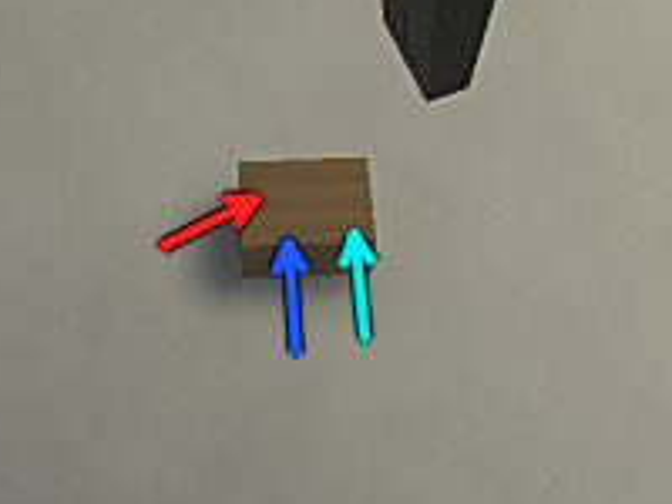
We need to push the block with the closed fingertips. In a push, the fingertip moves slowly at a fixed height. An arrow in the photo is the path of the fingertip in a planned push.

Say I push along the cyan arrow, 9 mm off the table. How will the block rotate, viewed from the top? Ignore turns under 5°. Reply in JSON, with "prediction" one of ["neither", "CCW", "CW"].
{"prediction": "CCW"}
